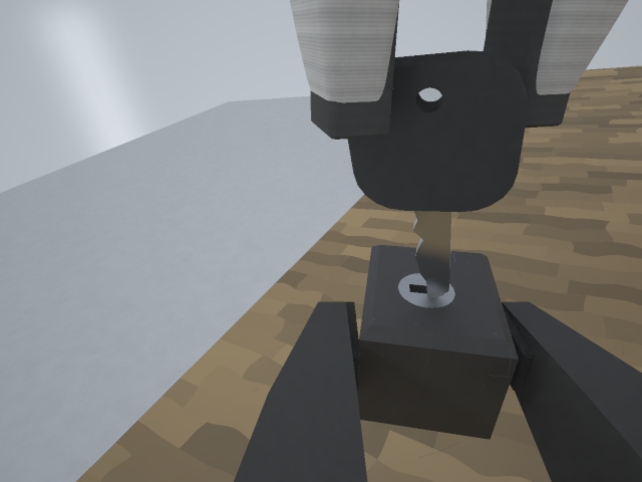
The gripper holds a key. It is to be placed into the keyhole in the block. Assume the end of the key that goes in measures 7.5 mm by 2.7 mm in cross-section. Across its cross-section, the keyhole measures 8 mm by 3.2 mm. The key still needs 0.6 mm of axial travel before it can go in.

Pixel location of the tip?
[432, 293]

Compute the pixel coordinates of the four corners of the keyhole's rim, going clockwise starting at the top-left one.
[409, 284], [442, 287], [443, 295], [409, 292]

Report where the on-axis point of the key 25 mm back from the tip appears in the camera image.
[431, 214]

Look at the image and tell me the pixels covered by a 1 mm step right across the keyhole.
4.2

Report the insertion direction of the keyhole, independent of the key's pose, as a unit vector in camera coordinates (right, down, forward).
[0.01, 0.85, 0.53]

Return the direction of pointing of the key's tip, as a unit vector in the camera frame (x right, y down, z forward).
[0.19, 0.71, 0.68]

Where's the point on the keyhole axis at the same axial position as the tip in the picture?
[426, 287]

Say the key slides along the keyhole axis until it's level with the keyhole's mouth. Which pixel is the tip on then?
[432, 295]

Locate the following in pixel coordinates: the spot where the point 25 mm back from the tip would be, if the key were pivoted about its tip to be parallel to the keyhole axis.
[449, 198]

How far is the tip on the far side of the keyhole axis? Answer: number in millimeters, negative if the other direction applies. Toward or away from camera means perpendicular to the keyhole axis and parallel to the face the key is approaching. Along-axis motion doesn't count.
-2

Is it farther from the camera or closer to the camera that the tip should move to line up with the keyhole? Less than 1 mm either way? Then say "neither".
Farther

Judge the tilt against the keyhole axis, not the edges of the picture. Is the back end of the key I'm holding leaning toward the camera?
Yes.

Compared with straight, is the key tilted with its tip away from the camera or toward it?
It's tilted with its tip away from the camera.

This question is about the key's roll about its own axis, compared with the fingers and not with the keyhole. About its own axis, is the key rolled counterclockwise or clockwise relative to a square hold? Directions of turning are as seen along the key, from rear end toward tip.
Clockwise

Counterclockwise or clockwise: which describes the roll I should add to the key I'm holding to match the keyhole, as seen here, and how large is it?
Counterclockwise, 7°.

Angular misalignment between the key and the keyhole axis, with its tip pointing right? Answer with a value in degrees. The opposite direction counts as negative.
6

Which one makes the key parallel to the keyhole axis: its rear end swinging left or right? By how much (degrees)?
6 deg right
